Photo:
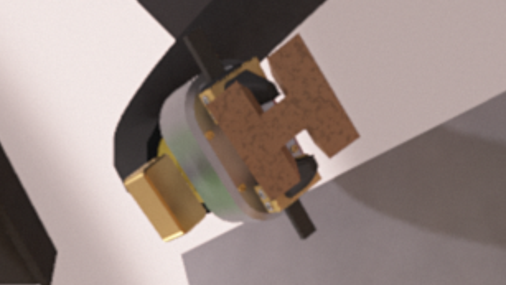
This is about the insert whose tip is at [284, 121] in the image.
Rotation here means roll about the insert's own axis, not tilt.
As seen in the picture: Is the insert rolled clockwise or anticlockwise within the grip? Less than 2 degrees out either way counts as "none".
anticlockwise
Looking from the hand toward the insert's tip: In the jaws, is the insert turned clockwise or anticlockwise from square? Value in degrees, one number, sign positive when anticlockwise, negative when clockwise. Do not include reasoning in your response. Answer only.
-4
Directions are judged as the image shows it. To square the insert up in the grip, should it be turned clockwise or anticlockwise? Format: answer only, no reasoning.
clockwise
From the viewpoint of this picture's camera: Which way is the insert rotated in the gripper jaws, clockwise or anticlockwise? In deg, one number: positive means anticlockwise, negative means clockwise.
4
